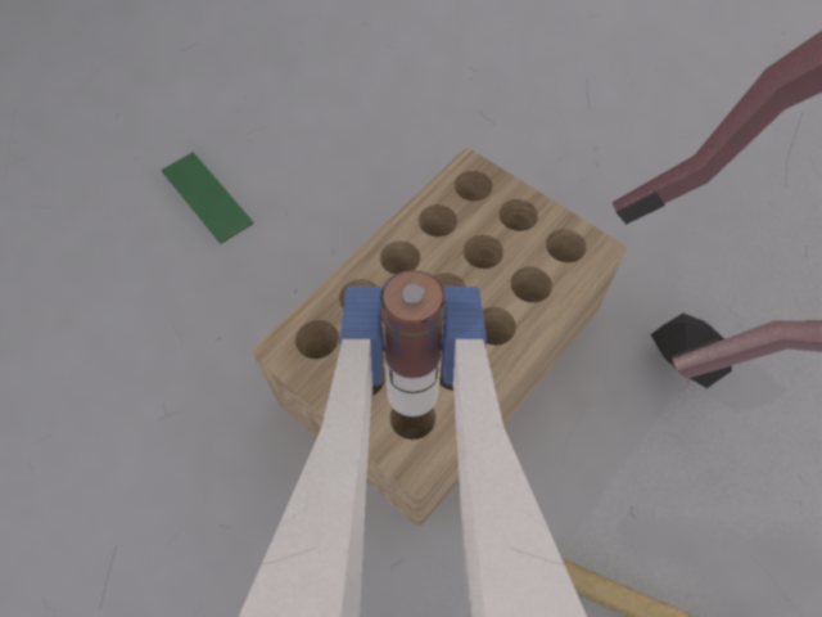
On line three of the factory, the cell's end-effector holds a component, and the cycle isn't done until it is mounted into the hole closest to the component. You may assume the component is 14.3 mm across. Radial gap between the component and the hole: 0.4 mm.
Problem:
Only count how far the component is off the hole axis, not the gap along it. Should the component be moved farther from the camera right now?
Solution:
Yes
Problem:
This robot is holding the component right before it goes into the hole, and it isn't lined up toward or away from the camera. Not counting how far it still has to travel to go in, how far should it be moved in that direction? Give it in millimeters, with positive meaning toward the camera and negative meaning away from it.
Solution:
-4.3 mm
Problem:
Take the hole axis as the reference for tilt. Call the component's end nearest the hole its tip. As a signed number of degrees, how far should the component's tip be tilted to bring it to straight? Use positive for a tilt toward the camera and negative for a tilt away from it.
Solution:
-3°
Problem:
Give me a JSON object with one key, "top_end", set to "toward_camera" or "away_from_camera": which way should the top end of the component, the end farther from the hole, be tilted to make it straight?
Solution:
{"top_end": "toward_camera"}
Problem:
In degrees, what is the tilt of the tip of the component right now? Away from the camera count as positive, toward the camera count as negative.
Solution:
-3°
